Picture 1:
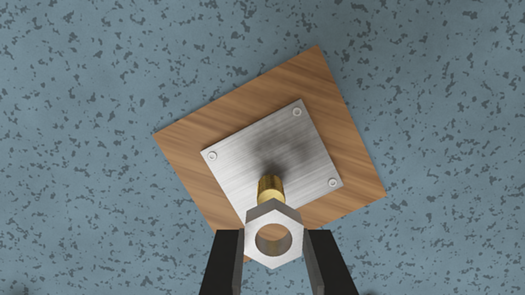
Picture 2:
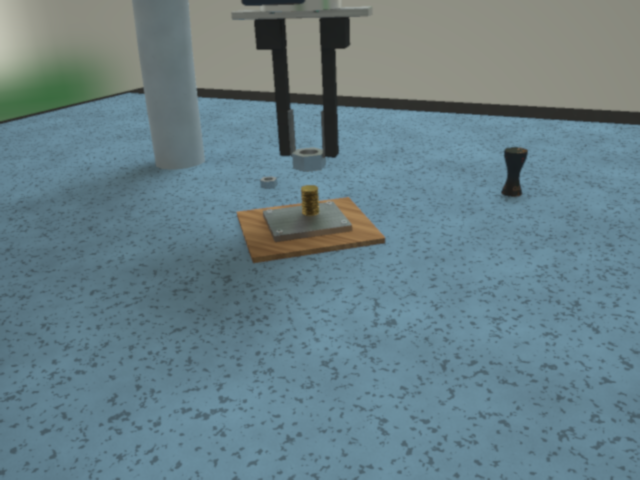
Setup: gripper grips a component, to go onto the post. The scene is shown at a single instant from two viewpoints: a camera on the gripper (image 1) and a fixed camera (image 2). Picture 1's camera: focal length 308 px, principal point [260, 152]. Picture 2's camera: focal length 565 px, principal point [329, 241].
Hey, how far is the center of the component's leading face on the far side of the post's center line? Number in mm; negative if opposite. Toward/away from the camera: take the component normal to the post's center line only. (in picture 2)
4
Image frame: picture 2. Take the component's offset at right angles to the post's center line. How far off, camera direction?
4 mm too far from the camera.
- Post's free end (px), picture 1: [271, 202]
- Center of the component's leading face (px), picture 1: [272, 225]
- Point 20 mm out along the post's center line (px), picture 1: [272, 219]
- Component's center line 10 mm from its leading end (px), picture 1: [273, 236]
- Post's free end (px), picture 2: [309, 187]
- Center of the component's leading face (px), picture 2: [309, 167]
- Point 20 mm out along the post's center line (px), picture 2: [308, 165]
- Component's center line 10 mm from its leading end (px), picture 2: [309, 155]
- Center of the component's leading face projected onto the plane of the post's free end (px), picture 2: [310, 185]
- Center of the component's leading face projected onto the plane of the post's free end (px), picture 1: [271, 209]
